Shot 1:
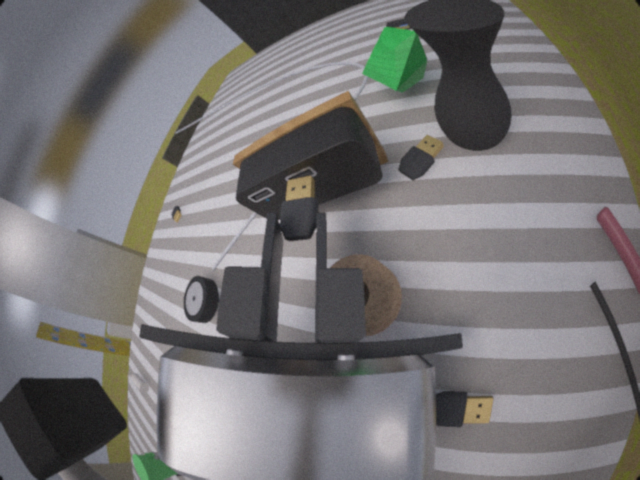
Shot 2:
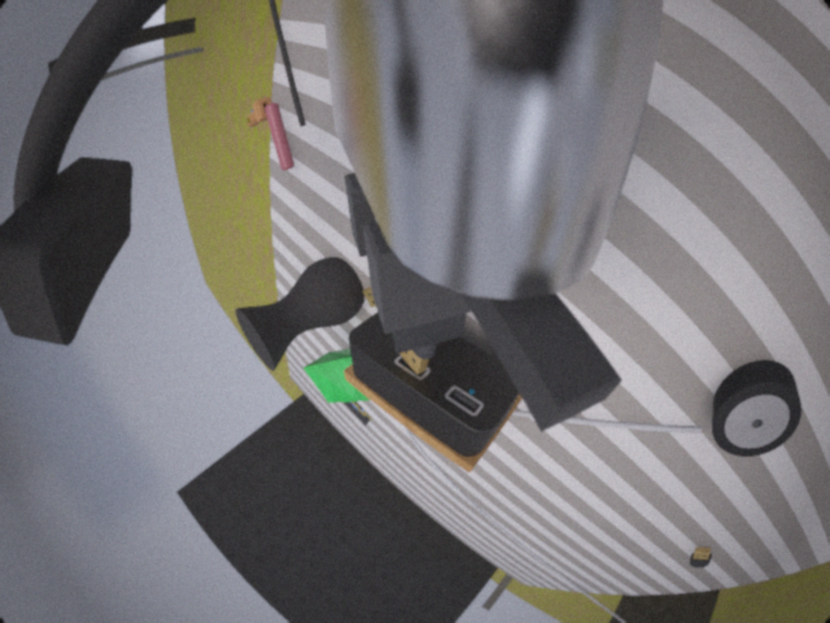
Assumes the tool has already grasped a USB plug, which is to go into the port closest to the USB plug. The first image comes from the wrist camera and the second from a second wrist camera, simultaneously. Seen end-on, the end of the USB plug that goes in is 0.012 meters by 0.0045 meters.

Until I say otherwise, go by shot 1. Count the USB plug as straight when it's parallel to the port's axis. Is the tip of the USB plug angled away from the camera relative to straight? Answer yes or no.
no

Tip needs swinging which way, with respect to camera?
Away from the camera.

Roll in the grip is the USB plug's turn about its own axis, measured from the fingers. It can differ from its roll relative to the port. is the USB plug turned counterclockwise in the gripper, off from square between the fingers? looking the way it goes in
yes

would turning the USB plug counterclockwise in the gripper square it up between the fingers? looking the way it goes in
no

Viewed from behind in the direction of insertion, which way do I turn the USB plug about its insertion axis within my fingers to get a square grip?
Clockwise

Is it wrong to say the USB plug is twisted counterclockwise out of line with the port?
Yes

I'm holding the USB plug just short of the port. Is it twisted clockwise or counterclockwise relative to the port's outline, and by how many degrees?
Clockwise, 13 degrees.

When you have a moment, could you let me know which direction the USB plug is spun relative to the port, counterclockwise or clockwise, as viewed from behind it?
Clockwise

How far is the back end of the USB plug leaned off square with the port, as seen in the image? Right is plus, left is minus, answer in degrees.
-4°
